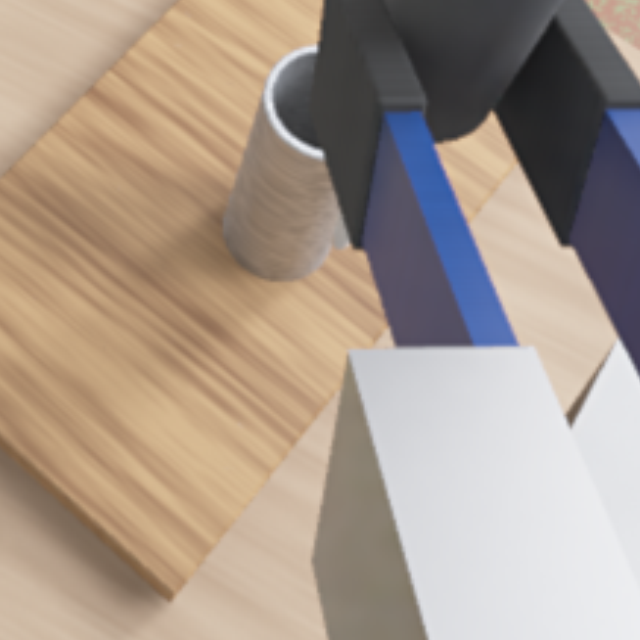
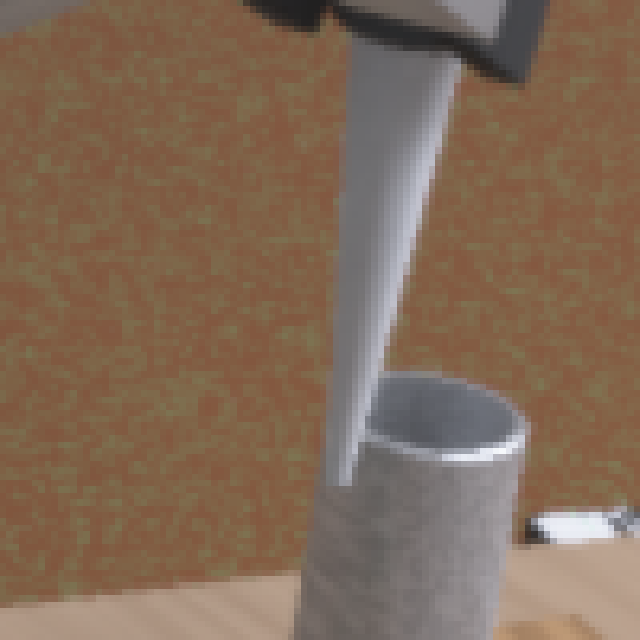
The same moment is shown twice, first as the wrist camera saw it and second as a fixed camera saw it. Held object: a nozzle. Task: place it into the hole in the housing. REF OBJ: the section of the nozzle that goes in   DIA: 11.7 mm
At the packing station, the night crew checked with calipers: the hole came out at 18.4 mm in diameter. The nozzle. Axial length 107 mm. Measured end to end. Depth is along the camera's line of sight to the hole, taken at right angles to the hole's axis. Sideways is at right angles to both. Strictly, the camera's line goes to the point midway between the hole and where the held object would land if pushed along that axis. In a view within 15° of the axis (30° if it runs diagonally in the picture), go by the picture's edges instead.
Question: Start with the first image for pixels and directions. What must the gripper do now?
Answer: Shift the nozzle 10.1 mm left and 22.3 mm away from the camera. Then push it straight in.
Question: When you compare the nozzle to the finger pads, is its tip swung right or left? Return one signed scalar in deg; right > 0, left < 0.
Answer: 0
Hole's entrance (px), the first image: (329, 100)
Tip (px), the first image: (339, 242)
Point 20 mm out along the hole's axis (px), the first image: (355, 35)
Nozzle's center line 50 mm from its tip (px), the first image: (424, 79)
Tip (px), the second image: (336, 482)
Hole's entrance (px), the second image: (429, 412)
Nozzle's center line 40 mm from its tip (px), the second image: (396, 111)
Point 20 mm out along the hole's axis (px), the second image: (457, 235)
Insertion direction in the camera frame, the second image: [-0.17, 0.95, 0.25]
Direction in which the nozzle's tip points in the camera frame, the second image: [-0.17, 0.95, 0.25]
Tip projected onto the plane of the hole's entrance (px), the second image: (335, 492)
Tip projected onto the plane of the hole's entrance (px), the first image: (338, 245)
